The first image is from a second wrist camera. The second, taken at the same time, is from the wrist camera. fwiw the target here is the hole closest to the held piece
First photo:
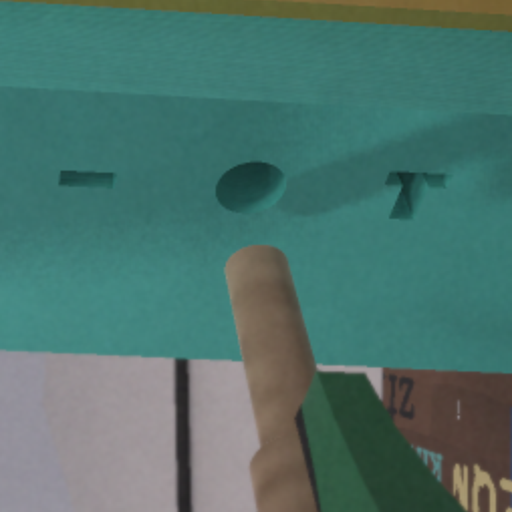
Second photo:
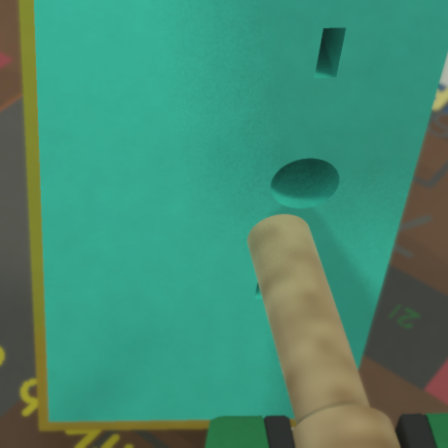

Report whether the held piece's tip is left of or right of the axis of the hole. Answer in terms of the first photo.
left

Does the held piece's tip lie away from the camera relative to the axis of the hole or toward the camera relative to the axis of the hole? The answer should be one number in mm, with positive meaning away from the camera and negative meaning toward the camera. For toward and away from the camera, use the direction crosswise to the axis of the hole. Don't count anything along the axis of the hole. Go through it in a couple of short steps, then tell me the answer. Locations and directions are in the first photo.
The first photo: tip at (256, 267), hole at (250, 188)
The second photo: tip at (278, 237), hole at (304, 183)
Let g be the gap along the axis, d the offset away from the first photo's camera, and s the offset to the right in the first photo
s ≈ -1.4 mm
In the first photo it looks 8.4 mm out along the axis: 0.69 g + 0.73 d + 0.01 s = 8.4
In the second photo it looks -4.1 mm across the axis (right is positive): -1.0 d + 0.07 s = -4.1
Solving: g = 8.0 mm, d = 4.0 mm
Final answer: 4.0

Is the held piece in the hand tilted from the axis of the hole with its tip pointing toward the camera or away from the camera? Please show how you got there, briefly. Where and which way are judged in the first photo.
If it were straight, the held piece would be seen about 48° from end-on
It's seen about 44° from end-on
Its tail end leans 48 - 44 = 4° toward the camera, so its tip points away from the camera
Final answer: away

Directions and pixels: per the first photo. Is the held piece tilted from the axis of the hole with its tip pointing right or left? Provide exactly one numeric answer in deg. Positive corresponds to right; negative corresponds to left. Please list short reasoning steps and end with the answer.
Tip at (256, 267)
20 mm back along its center line: (291, 416)
If it were straight, that would be at (293, 423)
The difference has a component of 0.7 px left
At about 11.07 px/mm, that's 0.7 / 11.07 = 0.1 mm
Its tail end leans asin(0.1 / 20) = 0° that way
Final answer: 0

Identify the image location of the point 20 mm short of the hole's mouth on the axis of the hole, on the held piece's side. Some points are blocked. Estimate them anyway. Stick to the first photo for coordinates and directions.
(286, 327)

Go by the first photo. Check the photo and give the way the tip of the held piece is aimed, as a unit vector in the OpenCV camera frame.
[0.02, -0.63, 0.78]

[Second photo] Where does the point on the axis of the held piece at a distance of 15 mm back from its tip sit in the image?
(311, 346)

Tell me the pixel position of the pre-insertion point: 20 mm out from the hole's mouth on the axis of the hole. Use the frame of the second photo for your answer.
(341, 322)

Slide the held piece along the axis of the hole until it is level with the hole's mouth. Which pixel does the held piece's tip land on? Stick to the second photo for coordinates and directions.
(267, 185)

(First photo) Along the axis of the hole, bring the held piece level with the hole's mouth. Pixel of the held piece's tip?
(244, 216)
